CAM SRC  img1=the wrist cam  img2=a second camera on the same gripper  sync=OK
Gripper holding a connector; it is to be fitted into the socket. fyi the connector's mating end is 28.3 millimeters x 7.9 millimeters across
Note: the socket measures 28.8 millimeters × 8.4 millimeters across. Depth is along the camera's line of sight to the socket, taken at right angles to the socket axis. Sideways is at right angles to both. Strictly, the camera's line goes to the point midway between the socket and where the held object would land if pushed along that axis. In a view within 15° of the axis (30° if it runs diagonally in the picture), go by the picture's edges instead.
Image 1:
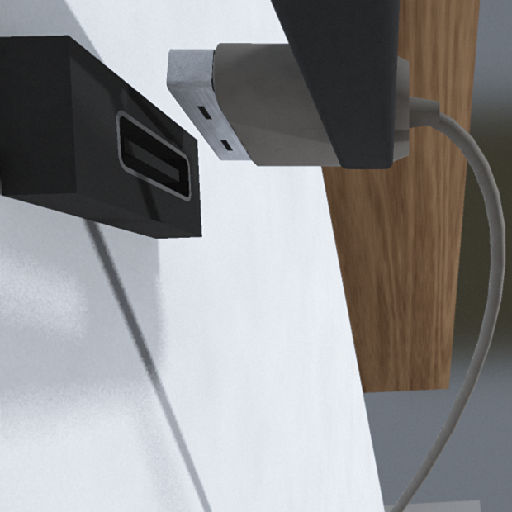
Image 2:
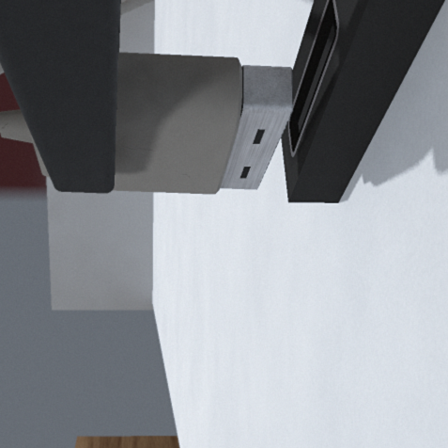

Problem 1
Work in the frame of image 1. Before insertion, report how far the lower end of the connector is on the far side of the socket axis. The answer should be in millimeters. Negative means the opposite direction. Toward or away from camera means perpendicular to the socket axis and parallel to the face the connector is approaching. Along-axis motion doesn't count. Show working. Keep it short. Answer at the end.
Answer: Image 1: leading end at [198, 111], socket at [158, 161]
Image 2: leading end at [272, 135], socket at [310, 82]
Let g be the gap along the axis, d the offset away from image 1's camera, and s the offset downward in image 1
s ≈ -9.0 mm
In image 1 it looks 8.4 mm out along the axis: 0.92 g + 0.38 d + 0.02 s = 8.4
In image 2 it looks 8.5 mm across the axis (down is positive): 0.89 d - 0.45 s = 8.5
Solving: g = 7.3 mm, d = 5.0 mm
Answer: 5.0
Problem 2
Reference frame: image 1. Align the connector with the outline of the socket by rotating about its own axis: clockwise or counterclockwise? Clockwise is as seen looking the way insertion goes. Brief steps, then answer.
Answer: Across its leading end, its midline runs from [196, 130] to [199, 93]
Matched to the socket, that would run from [198, 131] to [197, 91]
So it's rolled about 11° clockwise
Answer: Counterclockwise
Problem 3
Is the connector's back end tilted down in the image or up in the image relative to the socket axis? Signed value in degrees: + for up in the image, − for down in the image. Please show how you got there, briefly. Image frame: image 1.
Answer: Leading end at [198, 111]
30 mm back along its center line: [352, 112]
If it were straight, that would be at [352, 106]
The difference has a component of 5.3 px down in the image
At about 5.42 px/mm, that's 5.3 / 5.42 = 1.0 mm
Its back end leans asin(1.0 / 30) = 2° that way, so its leading end points up in the image
Answer: -2
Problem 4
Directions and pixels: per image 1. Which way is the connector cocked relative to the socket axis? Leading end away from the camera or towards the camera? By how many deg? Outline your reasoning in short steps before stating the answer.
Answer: If it were straight, the connector would be seen about 72° from end-on
It's seen about 71° from end-on
Its back end leans 72 - 71 = 1° towards the camera, so its leading end points away from the camera
Answer: 1 deg away
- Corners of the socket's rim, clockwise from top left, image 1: [118, 113], [187, 160], [189, 198], [121, 164]
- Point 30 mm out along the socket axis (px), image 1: [316, 156]
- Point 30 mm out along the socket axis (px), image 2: [142, 80]
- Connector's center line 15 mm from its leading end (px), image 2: [187, 132]
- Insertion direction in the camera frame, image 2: [1.00, 0.00, 0.04]
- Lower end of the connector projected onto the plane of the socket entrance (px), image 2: [313, 136]
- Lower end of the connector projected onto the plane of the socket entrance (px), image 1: [160, 112]
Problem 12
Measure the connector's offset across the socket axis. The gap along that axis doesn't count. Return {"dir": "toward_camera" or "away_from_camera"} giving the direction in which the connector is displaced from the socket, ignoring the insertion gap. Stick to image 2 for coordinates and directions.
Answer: {"dir": "toward_camera"}
